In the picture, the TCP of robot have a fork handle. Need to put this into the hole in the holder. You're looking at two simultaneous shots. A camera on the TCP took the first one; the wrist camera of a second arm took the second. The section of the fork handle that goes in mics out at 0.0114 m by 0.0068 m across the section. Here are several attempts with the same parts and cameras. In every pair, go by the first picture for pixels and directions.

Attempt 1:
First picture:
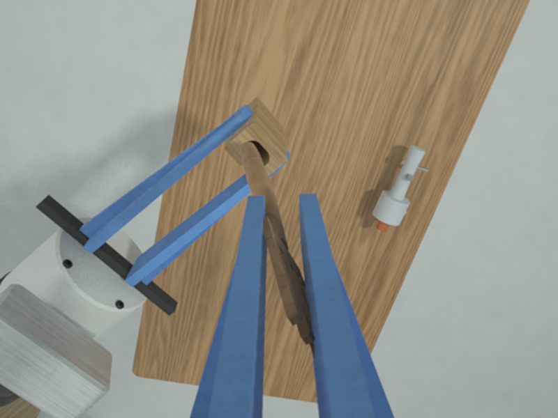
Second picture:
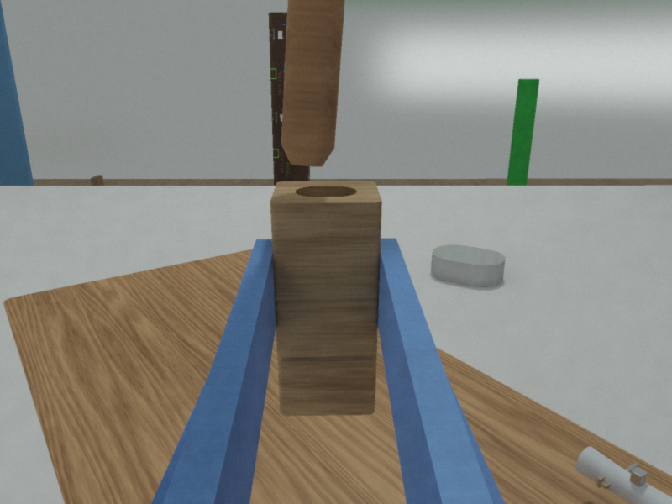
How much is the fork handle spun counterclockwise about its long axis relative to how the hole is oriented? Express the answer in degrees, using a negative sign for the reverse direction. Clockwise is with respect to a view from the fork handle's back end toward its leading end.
-12

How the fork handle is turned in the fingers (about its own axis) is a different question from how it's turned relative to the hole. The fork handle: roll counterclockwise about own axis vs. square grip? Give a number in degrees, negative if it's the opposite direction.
26

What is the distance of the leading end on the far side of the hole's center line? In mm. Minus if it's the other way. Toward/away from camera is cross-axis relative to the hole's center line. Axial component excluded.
-3

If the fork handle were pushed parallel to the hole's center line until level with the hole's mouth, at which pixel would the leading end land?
[249, 147]

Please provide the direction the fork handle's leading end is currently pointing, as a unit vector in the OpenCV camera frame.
[-0.16, -0.42, 0.90]

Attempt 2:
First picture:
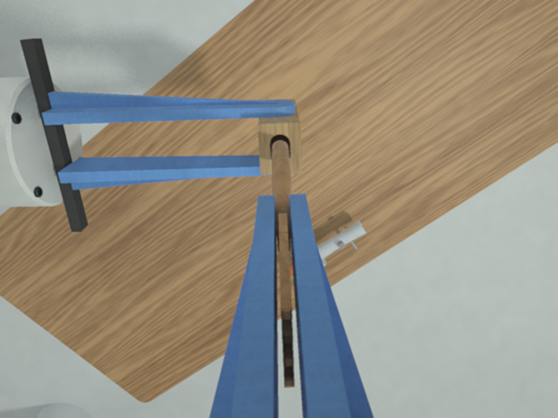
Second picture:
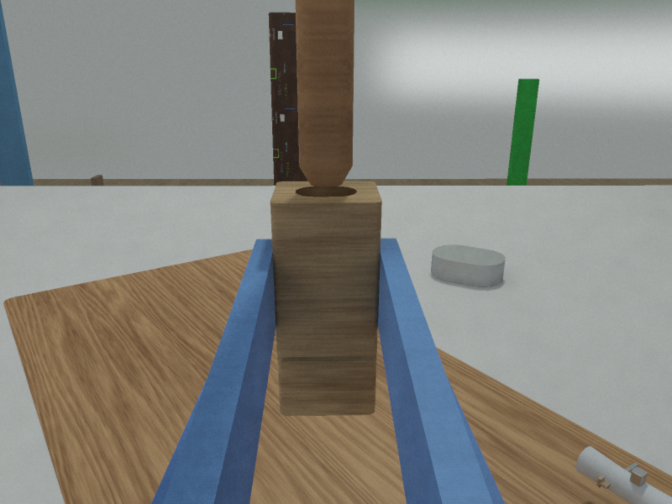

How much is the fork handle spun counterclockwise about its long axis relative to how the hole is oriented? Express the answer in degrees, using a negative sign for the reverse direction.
0

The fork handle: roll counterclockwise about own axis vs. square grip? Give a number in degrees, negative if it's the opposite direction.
0

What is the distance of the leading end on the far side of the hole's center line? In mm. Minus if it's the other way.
0

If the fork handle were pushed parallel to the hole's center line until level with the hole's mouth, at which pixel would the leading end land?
[280, 149]

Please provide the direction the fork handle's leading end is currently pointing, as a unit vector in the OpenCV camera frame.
[-0.01, -0.42, 0.91]
